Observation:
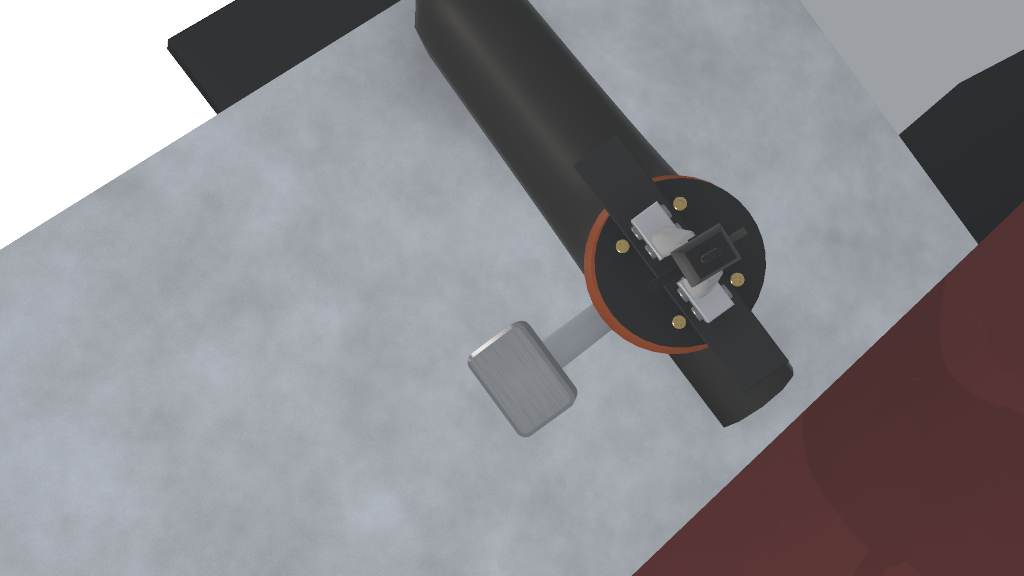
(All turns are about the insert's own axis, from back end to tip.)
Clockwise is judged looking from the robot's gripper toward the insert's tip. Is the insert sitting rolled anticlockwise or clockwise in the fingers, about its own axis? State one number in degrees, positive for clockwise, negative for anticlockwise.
-5
